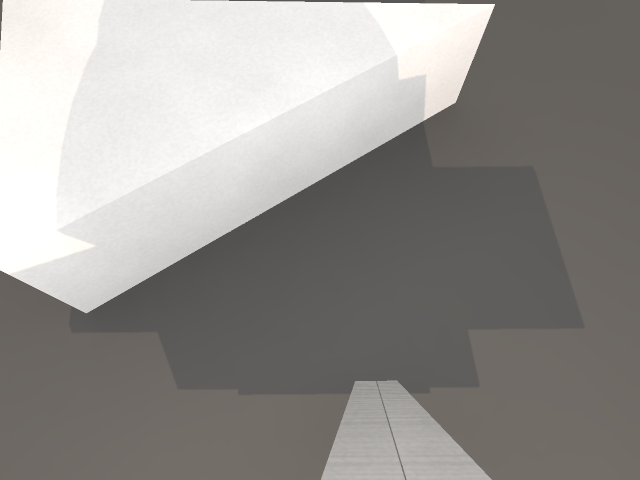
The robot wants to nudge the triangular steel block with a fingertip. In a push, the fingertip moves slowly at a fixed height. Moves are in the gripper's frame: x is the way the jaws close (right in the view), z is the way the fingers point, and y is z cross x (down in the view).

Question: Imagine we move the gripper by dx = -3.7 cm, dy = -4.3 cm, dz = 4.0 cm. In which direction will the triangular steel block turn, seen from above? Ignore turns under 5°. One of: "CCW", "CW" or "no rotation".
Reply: no rotation

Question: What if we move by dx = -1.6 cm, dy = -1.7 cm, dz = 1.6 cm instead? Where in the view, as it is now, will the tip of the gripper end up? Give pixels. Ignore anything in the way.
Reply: (295, 281)
